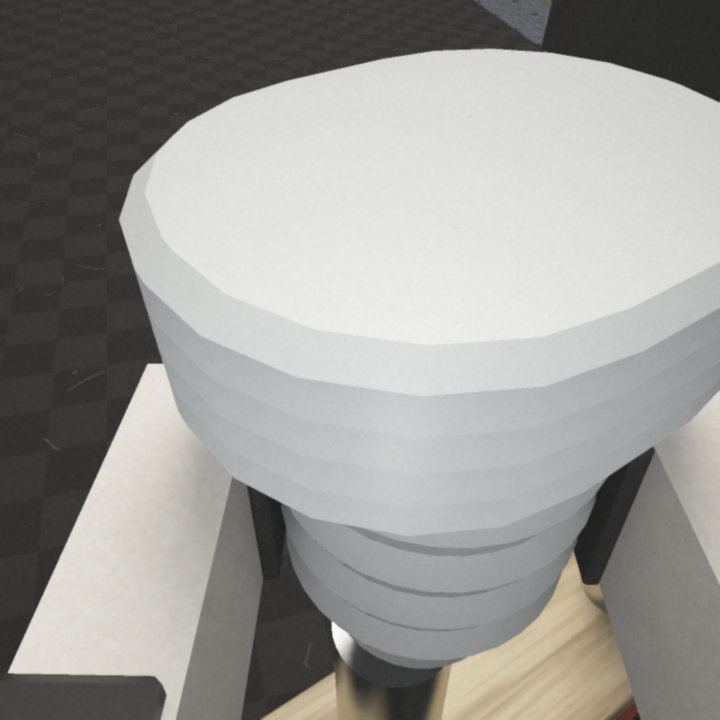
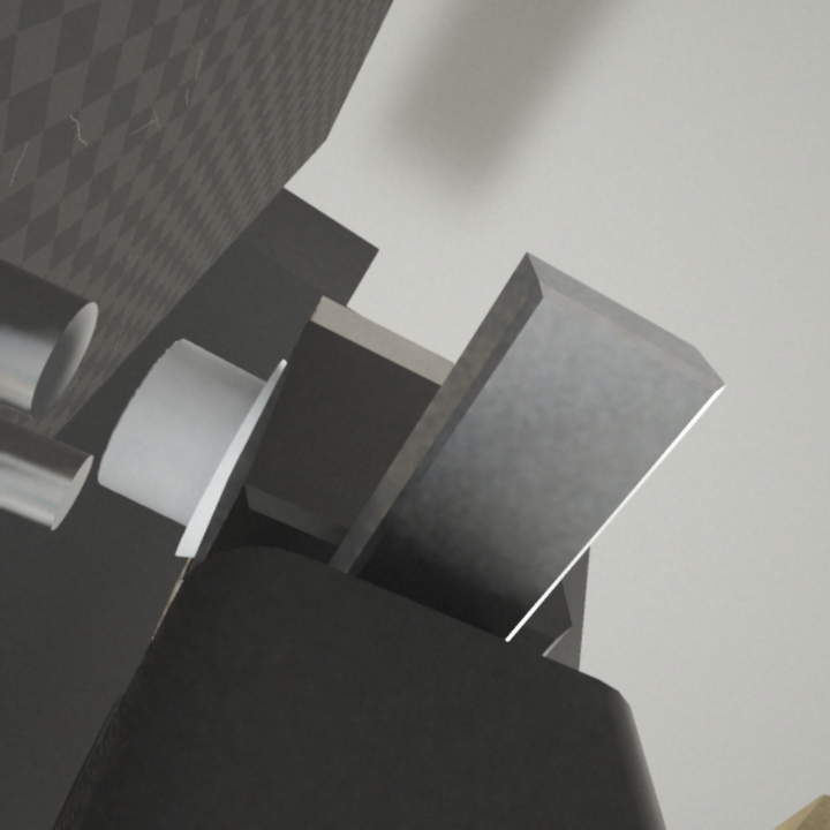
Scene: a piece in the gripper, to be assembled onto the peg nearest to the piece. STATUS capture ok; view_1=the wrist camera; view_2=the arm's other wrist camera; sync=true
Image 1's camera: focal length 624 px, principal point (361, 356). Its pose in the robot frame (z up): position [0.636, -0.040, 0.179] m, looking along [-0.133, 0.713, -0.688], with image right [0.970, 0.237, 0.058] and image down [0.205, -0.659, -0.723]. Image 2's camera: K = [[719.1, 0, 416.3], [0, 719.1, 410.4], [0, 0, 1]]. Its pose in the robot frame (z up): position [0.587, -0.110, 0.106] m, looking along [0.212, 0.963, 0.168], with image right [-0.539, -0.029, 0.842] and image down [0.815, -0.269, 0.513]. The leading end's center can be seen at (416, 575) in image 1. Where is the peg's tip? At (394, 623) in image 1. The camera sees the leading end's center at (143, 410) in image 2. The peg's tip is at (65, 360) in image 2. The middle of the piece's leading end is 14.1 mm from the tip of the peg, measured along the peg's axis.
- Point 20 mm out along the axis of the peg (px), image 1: (398, 554)
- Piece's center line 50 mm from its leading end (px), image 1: (447, 335)
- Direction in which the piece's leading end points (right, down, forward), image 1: [0.00, 0.72, 0.69]
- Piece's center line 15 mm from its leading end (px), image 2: (223, 451)
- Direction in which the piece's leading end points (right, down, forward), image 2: [-0.87, -0.47, -0.14]
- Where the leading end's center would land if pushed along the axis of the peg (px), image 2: (61, 374)
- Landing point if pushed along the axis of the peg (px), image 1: (412, 622)

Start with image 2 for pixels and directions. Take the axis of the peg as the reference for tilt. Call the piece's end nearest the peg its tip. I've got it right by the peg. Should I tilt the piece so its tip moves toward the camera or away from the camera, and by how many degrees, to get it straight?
Tip toward the camera, 4°

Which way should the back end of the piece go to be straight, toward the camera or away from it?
Away from the camera, by 4°.

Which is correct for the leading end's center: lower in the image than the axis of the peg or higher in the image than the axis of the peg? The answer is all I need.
Lower

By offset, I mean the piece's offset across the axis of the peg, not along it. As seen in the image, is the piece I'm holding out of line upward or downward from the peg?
downward

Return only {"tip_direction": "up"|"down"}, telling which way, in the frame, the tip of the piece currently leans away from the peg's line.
{"tip_direction": "up"}

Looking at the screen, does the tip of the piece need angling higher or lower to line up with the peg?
Lower

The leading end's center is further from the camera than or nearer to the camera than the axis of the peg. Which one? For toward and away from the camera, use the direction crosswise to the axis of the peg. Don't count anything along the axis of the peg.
Further

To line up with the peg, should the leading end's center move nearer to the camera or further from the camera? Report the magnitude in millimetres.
Nearer, 1.8 mm
